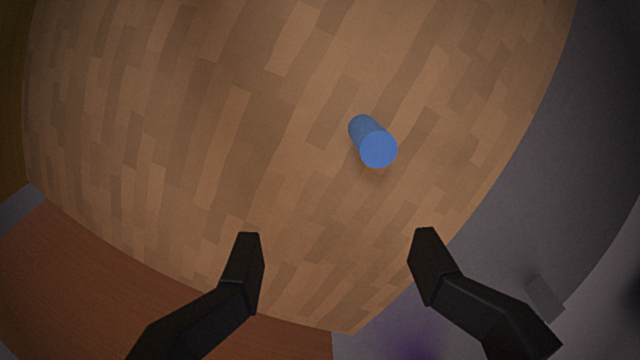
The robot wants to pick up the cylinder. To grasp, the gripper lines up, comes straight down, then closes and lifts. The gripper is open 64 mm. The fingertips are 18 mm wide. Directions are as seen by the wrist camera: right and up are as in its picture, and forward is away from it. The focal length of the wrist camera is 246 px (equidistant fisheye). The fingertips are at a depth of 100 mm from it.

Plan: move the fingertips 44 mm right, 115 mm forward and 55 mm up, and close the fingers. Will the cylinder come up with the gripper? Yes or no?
Yes

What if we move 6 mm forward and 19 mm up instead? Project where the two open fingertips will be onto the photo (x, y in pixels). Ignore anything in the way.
(264, 203) and (407, 201)

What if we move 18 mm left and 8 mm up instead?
(221, 229) and (370, 229)
